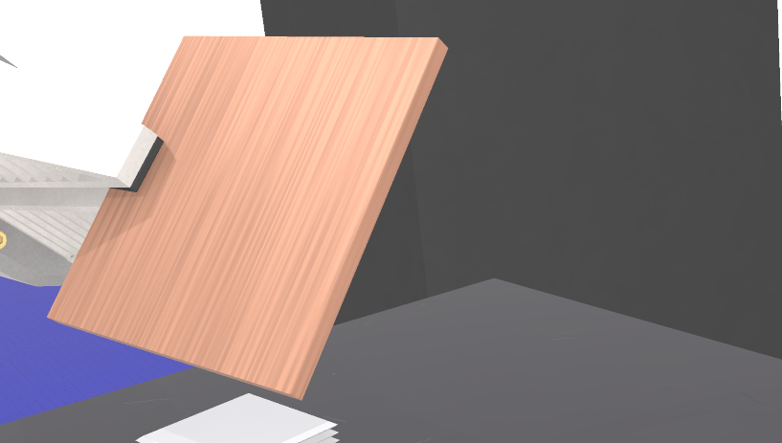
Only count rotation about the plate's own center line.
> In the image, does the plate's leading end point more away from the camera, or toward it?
toward

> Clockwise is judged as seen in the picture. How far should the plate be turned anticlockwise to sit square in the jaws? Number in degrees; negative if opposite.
-2.6
